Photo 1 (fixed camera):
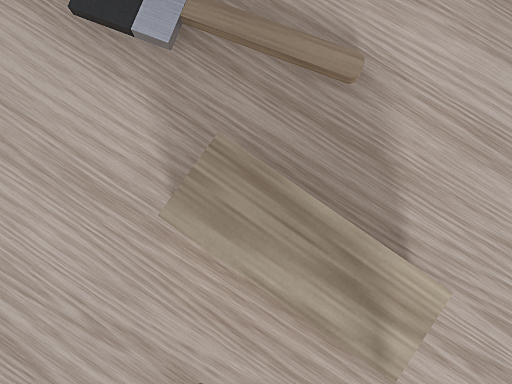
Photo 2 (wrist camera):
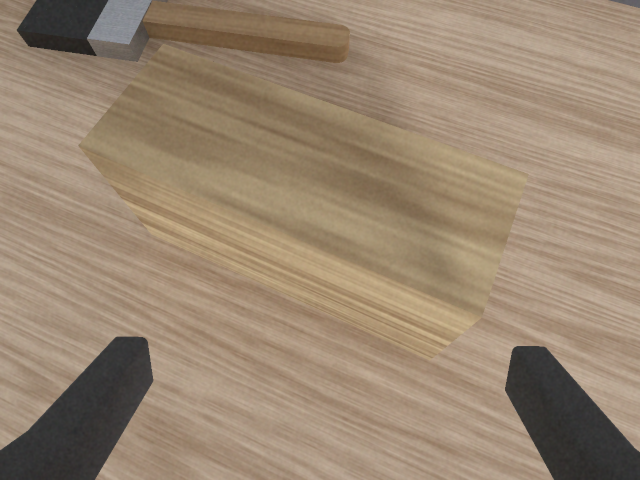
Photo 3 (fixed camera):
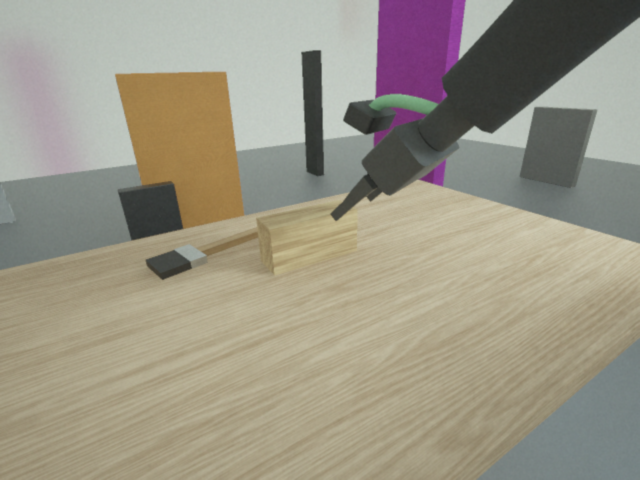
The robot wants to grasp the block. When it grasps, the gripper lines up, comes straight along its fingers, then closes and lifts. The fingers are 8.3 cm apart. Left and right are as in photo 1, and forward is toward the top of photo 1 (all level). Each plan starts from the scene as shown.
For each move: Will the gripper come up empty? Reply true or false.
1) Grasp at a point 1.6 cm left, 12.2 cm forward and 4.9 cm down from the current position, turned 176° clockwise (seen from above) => true
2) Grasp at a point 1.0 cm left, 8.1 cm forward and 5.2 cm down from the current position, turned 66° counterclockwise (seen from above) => false
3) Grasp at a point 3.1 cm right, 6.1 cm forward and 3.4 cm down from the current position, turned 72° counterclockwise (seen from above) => false
